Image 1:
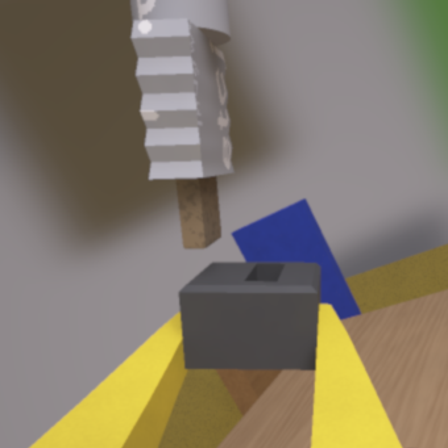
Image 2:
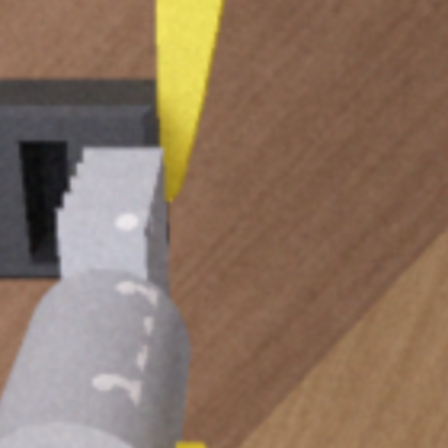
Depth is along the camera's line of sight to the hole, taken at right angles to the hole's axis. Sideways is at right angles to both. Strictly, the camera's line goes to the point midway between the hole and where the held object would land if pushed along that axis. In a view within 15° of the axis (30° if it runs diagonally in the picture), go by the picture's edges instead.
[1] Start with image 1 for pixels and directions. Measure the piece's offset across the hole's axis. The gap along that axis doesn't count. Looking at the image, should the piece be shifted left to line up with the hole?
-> No
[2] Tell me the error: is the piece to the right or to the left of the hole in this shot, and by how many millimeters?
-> To the left, 15.9 millimeters
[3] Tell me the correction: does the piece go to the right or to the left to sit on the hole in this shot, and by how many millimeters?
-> To the right, 15.9 millimeters
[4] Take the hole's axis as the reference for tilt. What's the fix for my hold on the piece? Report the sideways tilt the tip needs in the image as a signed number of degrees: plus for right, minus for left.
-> -2°
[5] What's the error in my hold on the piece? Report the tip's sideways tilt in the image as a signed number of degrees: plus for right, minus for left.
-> 2°
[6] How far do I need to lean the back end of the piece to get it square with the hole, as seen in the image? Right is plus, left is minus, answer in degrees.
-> 2°
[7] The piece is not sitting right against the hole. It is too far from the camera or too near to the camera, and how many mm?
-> Too far from the camera, by 5.0 mm.
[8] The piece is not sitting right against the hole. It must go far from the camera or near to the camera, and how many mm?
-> Near to the camera, by 5.0 mm.
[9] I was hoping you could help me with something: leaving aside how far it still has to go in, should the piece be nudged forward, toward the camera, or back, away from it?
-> forward
